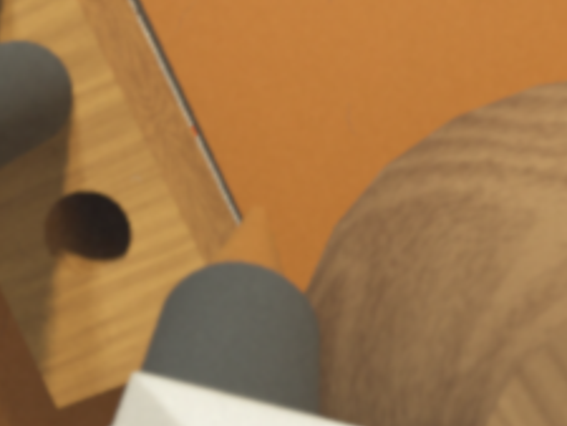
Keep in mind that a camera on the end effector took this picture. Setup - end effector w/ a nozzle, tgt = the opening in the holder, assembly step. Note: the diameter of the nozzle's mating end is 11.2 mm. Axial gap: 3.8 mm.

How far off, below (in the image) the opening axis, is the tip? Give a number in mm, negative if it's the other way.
-4.8
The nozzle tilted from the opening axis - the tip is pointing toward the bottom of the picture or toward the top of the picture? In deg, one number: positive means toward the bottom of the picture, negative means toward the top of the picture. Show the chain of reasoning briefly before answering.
Tip at (258, 213)
50 mm back along its center line: (233, 357)
If it were straight, that would be at (234, 306)
The difference has a component of 51.8 px toward the bottom of the picture
At about 10.71 px/mm, that's 51.8 / 10.71 = 4.8 mm
Its back end leans asin(4.8 / 50) = 6° that way, so its tip points toward the top of the picture
So: -6
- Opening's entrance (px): (87, 233)
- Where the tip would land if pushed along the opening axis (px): (259, 208)
